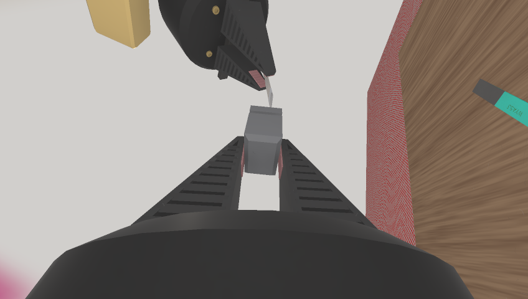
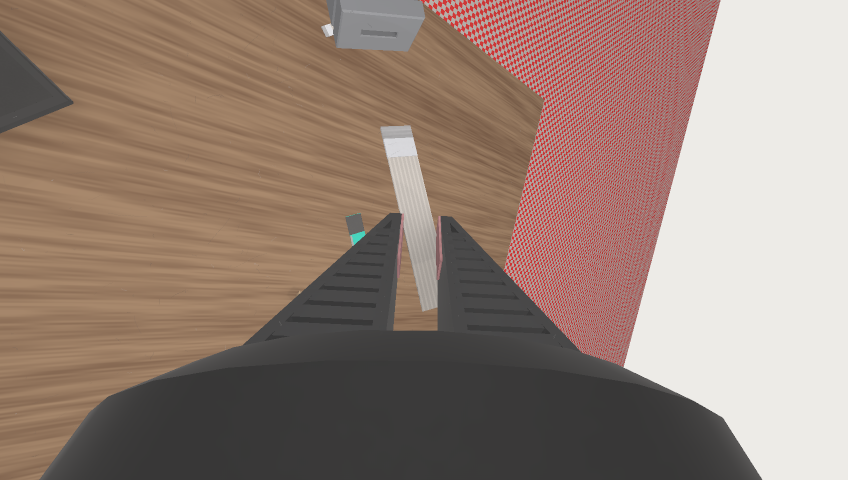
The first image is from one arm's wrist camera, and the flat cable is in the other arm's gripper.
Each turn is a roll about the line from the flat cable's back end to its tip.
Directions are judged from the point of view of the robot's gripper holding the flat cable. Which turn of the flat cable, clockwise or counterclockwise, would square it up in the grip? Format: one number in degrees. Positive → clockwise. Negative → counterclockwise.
-17.2
